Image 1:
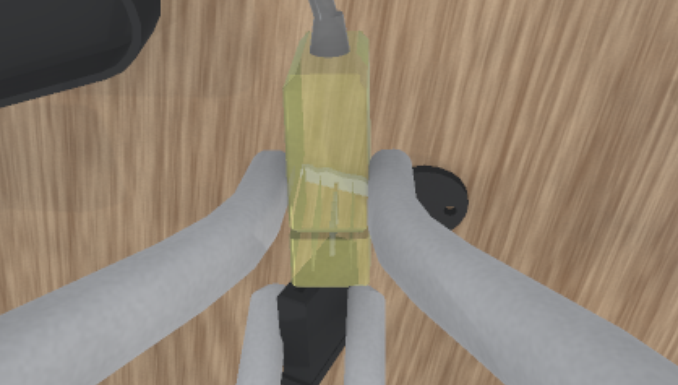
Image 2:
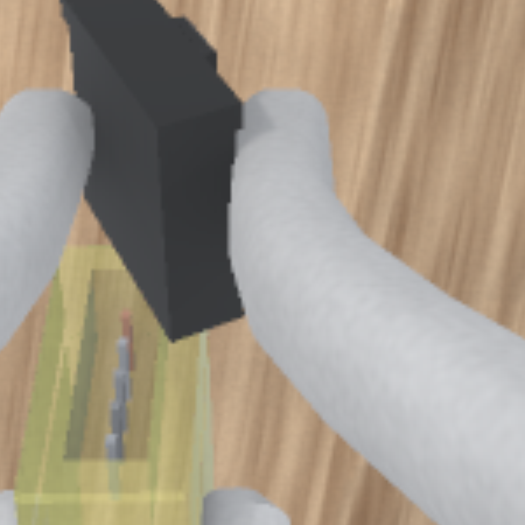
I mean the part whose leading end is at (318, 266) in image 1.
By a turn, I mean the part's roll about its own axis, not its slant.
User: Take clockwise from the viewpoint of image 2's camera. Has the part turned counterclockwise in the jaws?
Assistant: yes
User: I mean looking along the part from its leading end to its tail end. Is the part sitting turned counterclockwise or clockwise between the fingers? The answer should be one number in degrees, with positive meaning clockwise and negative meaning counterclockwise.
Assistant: 26
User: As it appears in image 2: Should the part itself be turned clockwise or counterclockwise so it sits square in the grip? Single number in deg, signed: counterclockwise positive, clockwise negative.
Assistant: -26
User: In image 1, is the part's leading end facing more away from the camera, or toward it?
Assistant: toward
